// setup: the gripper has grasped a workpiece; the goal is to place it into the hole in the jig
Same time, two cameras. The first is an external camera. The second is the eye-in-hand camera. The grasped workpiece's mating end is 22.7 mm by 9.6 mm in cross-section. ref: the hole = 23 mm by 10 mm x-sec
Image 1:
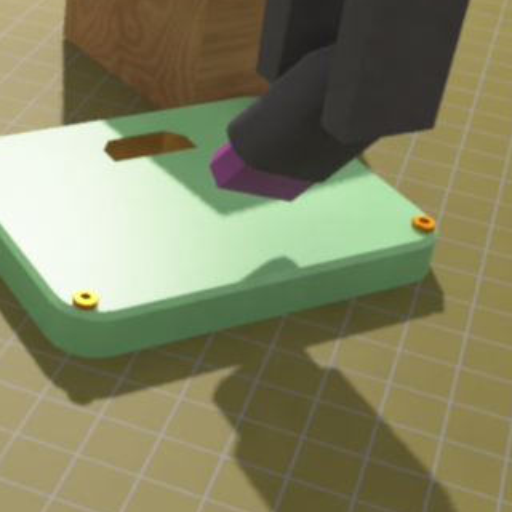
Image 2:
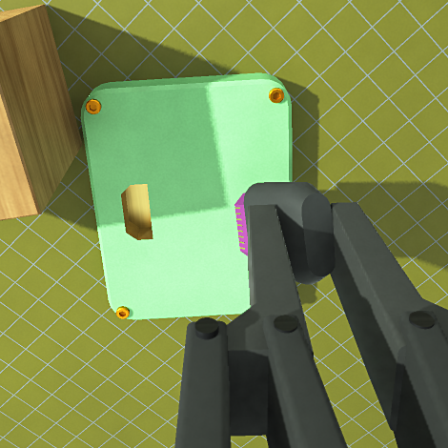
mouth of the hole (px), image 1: (146, 144)
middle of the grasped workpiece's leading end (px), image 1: (247, 177)
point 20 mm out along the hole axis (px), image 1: (156, 70)
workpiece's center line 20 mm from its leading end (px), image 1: (312, 124)
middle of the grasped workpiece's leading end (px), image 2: (249, 225)
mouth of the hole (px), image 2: (136, 212)
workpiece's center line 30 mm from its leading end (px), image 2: (299, 232)
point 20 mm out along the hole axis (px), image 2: (129, 241)
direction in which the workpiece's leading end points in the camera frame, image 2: [-0.43, 0.07, 0.90]
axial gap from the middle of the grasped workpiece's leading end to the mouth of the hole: 14.2 mm
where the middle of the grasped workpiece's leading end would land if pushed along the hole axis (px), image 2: (246, 206)
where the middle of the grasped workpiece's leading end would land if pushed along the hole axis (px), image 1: (237, 232)
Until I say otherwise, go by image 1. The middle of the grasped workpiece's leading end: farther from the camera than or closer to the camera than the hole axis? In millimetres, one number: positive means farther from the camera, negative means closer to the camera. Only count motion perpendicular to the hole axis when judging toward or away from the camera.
-33.0
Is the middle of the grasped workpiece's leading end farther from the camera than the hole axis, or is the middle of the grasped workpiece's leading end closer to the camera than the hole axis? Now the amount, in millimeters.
closer, 33.0 mm
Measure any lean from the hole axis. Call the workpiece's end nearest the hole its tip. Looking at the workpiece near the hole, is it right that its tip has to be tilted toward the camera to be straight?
Yes
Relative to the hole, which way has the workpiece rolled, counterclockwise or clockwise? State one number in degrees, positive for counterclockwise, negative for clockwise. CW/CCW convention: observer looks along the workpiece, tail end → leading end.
-1.9
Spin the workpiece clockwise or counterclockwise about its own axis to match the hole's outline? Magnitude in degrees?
counterclockwise, 1.9°
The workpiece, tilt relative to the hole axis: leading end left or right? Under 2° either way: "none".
left
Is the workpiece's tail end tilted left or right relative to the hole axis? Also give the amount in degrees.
right, 33.3°
